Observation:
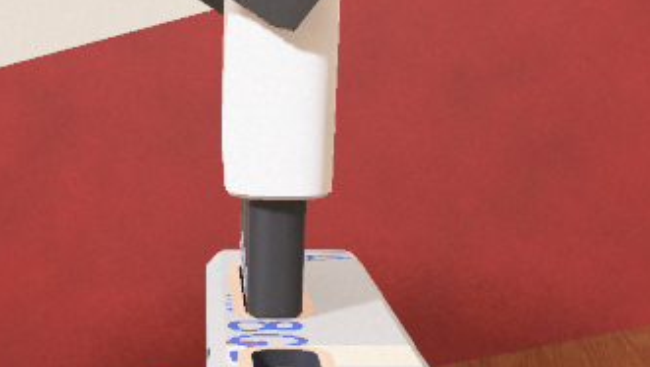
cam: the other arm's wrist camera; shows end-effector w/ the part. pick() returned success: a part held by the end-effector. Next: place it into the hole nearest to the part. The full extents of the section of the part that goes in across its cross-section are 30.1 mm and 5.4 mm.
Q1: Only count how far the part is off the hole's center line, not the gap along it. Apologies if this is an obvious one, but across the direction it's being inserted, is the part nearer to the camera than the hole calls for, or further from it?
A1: nearer
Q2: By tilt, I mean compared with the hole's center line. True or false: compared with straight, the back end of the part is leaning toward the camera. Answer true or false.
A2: true
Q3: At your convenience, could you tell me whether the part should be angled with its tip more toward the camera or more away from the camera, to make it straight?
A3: Toward
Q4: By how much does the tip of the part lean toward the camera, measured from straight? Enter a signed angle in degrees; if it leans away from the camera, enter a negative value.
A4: -4°
